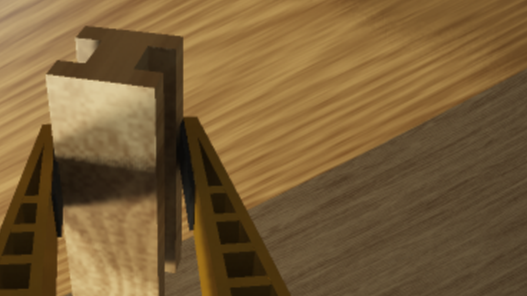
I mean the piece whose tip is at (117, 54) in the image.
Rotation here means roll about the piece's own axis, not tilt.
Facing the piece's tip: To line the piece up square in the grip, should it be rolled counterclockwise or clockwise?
counterclockwise
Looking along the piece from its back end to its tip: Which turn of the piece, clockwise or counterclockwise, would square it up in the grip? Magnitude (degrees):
clockwise, 20°
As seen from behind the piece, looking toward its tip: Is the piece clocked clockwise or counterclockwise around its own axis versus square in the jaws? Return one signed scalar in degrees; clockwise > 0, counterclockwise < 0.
-20
